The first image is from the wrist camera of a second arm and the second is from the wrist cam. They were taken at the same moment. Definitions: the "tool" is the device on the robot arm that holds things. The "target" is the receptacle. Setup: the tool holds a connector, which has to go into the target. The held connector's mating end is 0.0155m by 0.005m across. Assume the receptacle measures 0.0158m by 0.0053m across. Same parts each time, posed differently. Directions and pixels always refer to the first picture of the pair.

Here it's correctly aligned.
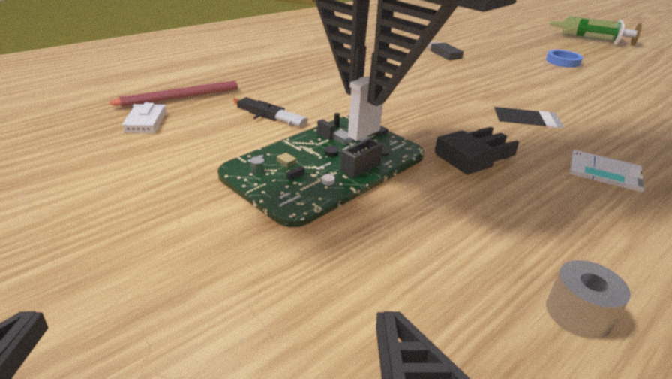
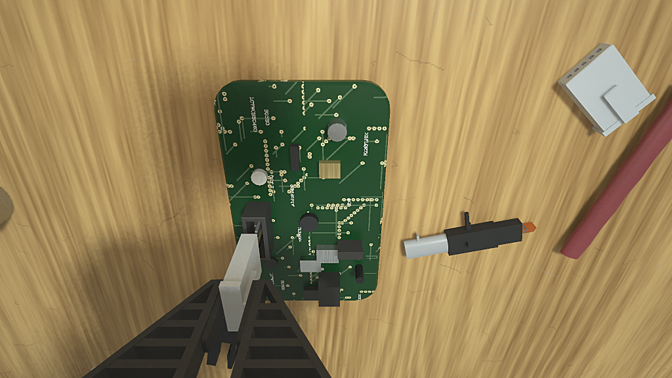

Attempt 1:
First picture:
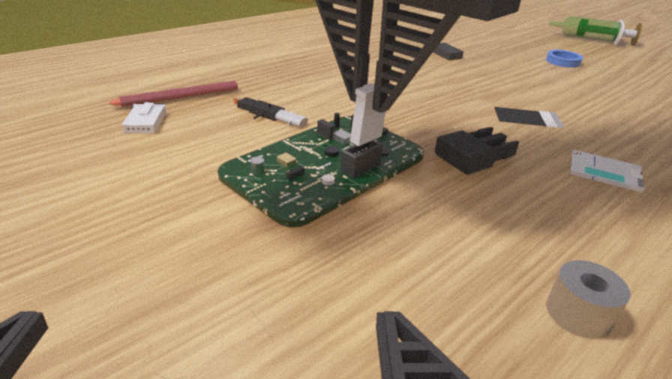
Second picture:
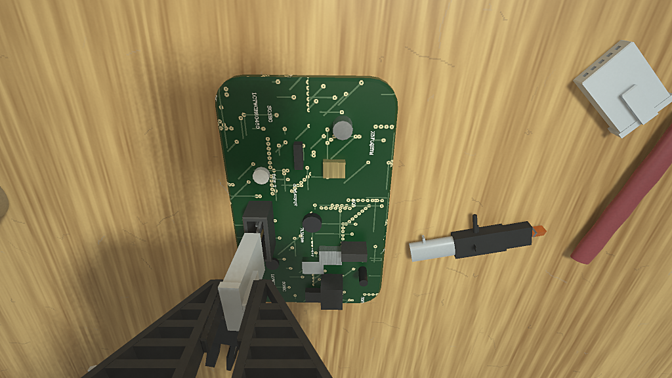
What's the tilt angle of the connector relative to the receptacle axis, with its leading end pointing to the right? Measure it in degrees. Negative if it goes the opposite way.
-3
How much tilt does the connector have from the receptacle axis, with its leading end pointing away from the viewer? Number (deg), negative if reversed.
0
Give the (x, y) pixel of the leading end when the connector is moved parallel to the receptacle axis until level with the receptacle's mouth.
(365, 146)
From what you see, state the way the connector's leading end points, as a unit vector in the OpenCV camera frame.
[-0.10, 0.81, 0.57]

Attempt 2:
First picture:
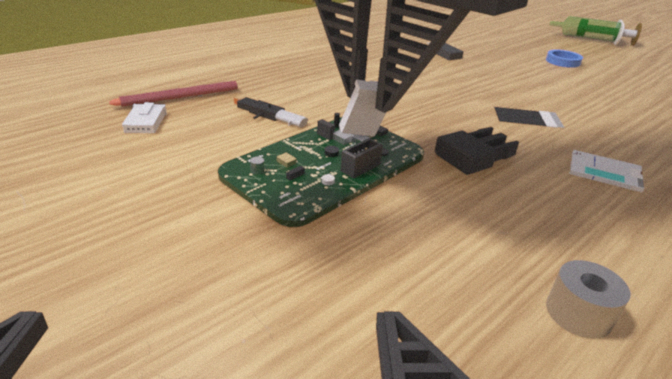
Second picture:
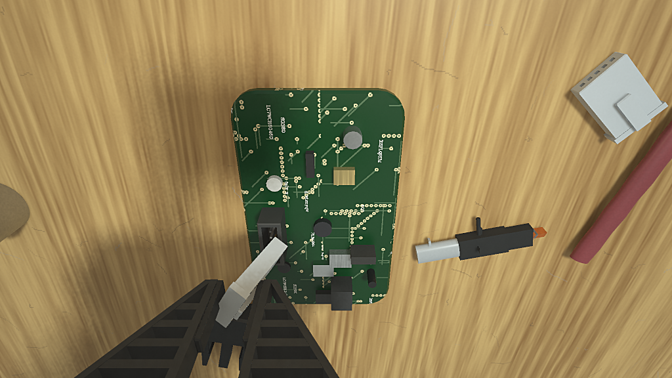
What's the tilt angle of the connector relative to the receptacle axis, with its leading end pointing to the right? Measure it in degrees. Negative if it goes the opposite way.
-16
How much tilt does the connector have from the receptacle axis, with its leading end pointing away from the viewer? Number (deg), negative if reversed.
+14
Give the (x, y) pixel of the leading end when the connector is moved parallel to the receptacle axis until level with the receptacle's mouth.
(355, 147)
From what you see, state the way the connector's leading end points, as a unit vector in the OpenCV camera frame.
[-0.30, 0.62, 0.73]

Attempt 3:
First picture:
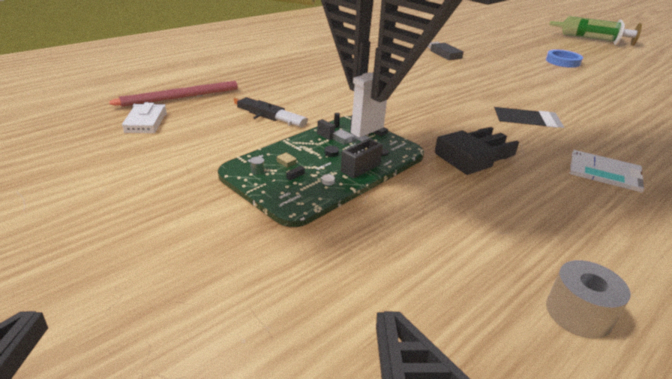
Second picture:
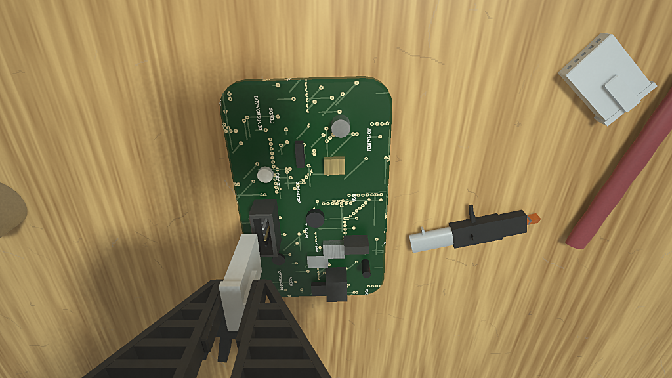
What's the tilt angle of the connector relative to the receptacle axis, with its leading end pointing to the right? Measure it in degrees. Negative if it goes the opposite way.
0
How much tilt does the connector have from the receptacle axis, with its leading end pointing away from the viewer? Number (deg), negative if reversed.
0
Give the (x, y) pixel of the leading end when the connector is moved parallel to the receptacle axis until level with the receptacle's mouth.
(365, 149)
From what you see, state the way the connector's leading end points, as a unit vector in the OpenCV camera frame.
[-0.05, 0.82, 0.56]
